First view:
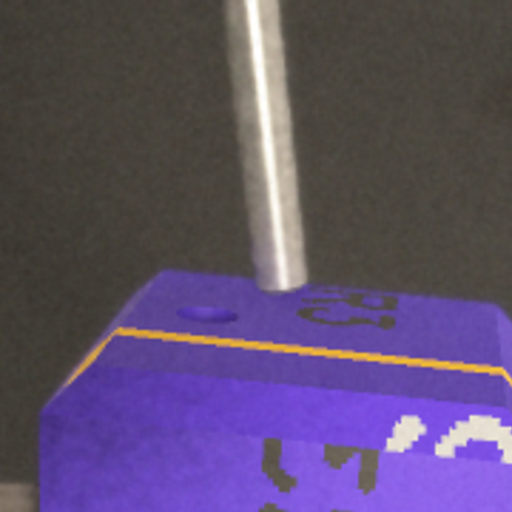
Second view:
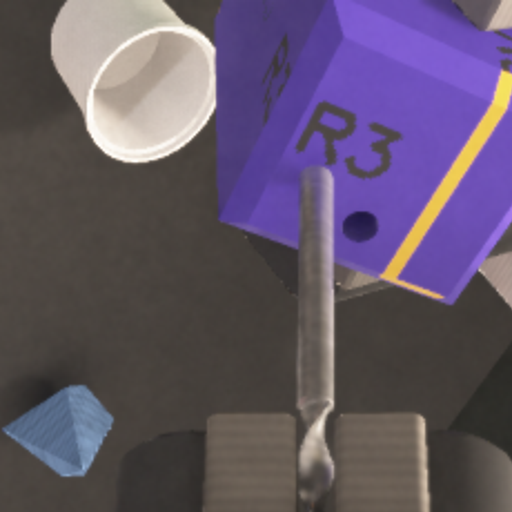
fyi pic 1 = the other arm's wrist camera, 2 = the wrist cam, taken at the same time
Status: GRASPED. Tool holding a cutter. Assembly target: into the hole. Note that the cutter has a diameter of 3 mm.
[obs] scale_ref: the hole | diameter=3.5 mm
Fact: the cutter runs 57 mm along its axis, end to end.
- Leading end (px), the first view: [282, 288]
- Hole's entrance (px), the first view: [207, 314]
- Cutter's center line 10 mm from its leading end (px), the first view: [261, 104]
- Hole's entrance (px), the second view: [360, 226]
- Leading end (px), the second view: [315, 175]
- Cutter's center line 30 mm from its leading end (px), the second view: [315, 454]
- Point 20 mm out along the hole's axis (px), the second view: [379, 371]
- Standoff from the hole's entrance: 0 mm
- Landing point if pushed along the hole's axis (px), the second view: [315, 173]
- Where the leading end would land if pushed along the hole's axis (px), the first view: [281, 295]
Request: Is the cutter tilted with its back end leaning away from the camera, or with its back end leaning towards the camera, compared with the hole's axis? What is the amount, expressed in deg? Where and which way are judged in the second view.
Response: Away, 10 deg
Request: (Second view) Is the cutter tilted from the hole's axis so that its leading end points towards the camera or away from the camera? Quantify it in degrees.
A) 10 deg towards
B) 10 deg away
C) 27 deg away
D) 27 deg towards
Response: A
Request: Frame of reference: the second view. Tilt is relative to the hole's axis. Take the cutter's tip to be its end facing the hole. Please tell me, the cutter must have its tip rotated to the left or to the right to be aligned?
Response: To the left.
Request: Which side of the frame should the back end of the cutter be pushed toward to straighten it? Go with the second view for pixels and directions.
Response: Right
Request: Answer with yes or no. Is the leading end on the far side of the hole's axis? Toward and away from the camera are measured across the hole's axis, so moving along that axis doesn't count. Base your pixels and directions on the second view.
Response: No
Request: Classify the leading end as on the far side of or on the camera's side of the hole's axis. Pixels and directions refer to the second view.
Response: Camera's side
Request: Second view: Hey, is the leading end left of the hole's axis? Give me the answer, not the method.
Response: Yes
